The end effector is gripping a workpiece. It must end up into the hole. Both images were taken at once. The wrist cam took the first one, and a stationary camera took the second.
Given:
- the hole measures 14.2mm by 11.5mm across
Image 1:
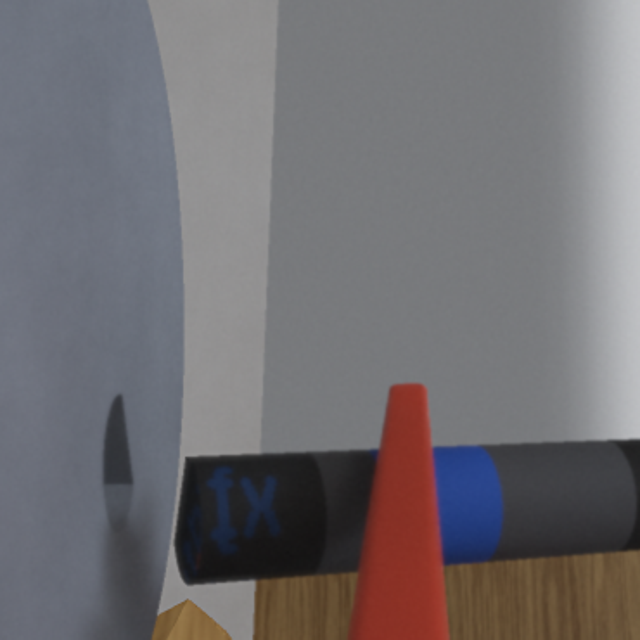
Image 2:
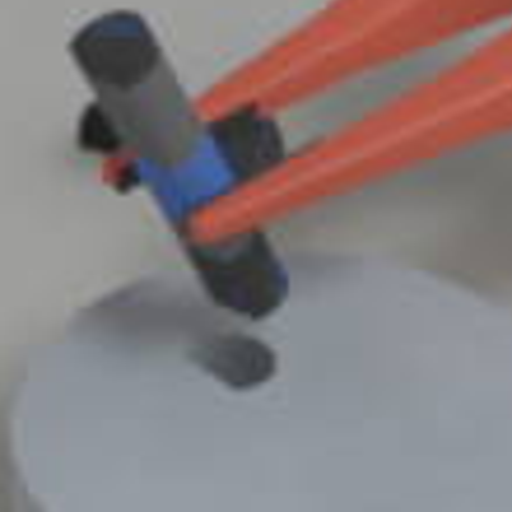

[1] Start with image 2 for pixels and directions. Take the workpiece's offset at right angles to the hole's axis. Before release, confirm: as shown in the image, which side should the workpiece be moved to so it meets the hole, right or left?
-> Left
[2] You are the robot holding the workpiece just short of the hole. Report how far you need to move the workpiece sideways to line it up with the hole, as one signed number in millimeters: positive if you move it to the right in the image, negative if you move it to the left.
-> -3.0 mm
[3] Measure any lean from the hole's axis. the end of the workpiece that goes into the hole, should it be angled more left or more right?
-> left
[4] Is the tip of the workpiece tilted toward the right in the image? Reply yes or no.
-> yes
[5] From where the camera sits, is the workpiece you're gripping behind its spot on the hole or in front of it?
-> Behind
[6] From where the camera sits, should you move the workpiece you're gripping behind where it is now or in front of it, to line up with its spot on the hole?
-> In front
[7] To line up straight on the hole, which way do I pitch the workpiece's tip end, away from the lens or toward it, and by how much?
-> Toward the lens, 6°
